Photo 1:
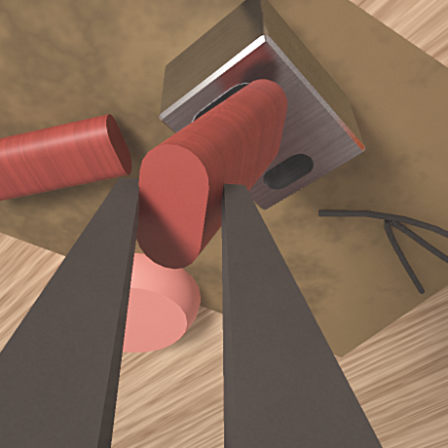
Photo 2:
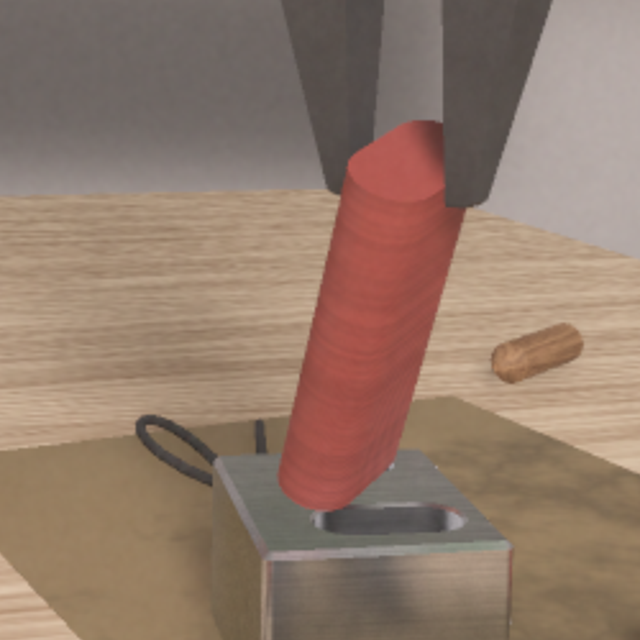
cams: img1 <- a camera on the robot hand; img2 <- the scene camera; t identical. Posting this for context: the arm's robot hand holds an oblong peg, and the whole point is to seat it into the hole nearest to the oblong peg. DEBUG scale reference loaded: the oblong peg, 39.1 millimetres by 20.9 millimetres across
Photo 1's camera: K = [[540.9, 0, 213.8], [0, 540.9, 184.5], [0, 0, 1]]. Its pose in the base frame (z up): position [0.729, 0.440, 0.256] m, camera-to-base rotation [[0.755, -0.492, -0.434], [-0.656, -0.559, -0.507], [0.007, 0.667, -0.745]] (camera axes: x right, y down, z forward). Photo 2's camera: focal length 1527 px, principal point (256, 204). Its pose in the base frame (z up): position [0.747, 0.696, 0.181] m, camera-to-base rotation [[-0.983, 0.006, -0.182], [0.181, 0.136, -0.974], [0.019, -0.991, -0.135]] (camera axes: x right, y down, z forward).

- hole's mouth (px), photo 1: (230, 116)
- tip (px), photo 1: (260, 123)
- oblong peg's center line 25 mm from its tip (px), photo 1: (243, 139)
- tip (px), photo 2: (337, 463)
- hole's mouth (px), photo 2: (388, 518)
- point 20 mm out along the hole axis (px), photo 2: (391, 443)
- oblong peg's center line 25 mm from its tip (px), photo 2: (356, 391)
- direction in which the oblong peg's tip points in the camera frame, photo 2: [-0.15, 0.81, 0.56]
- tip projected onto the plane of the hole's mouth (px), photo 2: (336, 515)
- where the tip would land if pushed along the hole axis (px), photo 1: (258, 105)
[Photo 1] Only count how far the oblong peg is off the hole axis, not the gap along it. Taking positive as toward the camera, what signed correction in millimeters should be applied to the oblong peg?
-4 mm
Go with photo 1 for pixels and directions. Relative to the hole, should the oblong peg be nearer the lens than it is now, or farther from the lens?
Farther
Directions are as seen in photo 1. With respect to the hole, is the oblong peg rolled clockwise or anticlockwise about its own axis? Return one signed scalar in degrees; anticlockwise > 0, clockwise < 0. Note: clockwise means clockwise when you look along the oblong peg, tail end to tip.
44
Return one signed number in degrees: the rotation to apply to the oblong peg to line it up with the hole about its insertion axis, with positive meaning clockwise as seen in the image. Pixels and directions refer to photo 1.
44
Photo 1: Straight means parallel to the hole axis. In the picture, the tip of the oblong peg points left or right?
right
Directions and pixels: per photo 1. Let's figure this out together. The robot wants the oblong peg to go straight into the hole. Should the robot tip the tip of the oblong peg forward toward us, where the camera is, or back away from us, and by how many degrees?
Forward toward us, 22 degrees.
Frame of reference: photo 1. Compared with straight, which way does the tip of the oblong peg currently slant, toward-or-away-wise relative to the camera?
Away from the camera
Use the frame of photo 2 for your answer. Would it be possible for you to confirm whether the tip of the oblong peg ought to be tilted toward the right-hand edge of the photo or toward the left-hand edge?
It ought to be tilted toward the right-hand edge.
